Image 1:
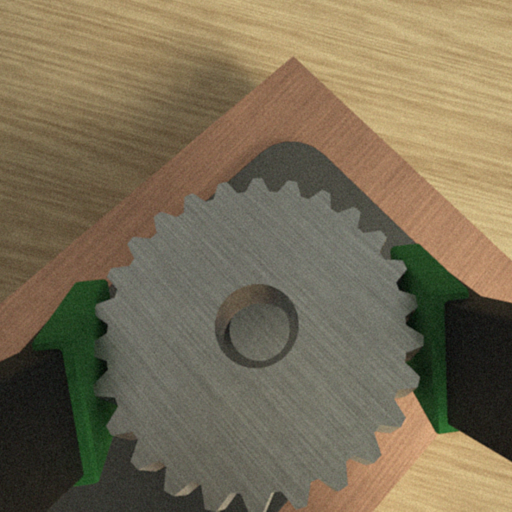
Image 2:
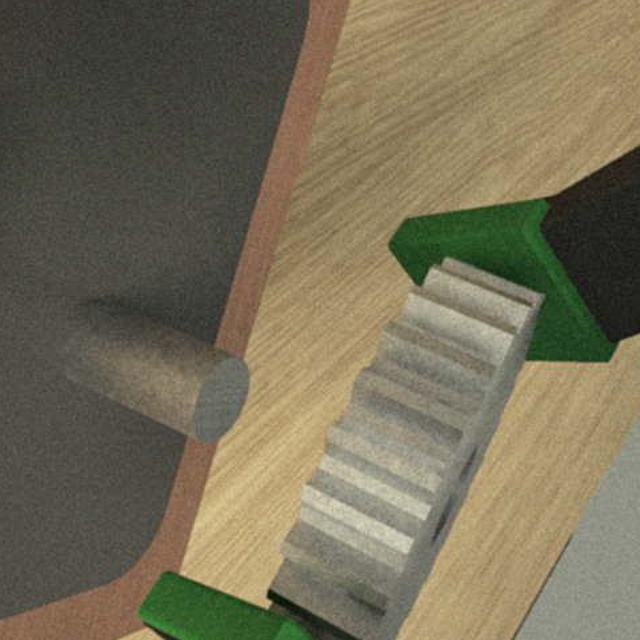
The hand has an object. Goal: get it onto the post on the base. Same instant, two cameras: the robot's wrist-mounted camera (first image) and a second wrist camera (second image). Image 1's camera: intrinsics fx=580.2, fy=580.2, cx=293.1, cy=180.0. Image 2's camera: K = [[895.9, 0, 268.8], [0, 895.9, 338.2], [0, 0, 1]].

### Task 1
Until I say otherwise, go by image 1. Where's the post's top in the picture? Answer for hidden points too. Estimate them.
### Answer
(259, 329)

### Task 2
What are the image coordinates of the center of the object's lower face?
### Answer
(260, 340)

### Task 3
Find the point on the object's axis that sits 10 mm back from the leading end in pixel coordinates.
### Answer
(257, 326)

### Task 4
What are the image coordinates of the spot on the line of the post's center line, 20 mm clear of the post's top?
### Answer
(259, 322)

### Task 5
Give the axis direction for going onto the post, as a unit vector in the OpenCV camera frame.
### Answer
[-0.05, 0.30, 0.95]

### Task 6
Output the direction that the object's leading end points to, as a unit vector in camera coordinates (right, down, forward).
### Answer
[0.01, 0.46, 0.89]

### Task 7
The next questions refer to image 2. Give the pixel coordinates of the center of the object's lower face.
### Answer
(368, 453)

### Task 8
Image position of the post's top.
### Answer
(222, 400)

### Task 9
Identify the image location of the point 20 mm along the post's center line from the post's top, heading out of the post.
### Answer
(352, 458)

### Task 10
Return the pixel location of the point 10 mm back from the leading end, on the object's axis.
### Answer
(447, 492)

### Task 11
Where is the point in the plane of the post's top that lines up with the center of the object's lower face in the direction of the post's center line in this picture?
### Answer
(216, 386)

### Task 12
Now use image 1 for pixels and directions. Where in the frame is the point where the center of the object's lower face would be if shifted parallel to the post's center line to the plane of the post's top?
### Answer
(260, 344)

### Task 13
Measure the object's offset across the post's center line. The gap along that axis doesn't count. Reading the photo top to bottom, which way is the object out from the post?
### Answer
Toward the bottom

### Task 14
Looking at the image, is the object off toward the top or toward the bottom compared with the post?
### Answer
It's off toward the bottom of the image.

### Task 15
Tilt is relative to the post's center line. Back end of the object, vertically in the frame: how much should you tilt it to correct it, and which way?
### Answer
10°, down

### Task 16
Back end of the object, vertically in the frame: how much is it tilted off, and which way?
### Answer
10°, up
